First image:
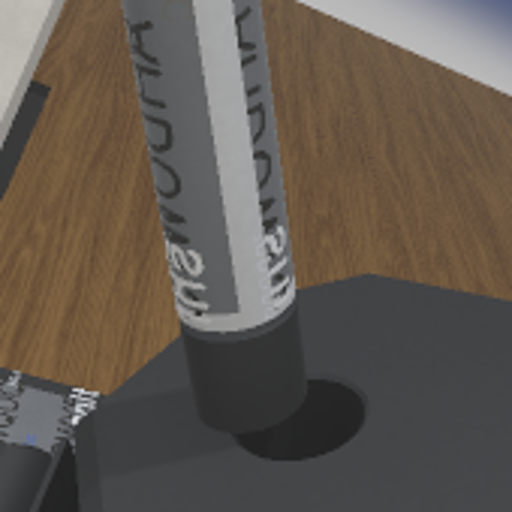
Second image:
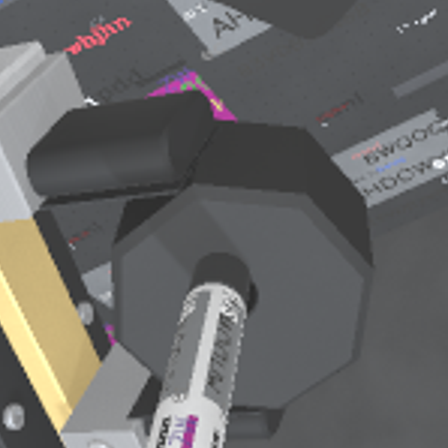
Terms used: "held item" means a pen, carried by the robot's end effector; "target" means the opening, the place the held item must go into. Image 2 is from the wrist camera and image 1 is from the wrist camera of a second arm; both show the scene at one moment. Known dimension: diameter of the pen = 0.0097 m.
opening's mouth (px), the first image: (300, 414)
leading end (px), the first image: (253, 403)
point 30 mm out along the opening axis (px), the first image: (268, 91)
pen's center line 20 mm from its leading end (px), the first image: (223, 204)
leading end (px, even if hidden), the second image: (222, 274)
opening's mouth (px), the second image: (224, 296)
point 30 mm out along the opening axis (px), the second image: (212, 403)
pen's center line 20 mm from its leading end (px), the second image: (208, 341)
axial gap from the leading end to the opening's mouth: 0.3 mm
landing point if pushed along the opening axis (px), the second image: (222, 273)
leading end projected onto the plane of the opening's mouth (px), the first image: (253, 406)
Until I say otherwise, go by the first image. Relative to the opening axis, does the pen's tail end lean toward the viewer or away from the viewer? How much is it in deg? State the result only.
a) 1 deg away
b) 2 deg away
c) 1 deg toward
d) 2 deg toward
d
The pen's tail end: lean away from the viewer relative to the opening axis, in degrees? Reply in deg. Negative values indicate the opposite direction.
-2
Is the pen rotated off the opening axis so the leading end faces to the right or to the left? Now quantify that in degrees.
1 deg right
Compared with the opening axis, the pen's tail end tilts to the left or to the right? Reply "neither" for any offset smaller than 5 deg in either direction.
neither
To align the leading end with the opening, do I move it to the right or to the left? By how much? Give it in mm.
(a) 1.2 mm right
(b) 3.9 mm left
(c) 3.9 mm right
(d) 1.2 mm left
c
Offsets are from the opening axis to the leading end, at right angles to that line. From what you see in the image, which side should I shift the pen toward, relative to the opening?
The right
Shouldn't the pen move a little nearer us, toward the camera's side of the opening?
Yes
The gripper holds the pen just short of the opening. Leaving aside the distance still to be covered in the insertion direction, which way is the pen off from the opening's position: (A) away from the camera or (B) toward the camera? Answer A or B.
A
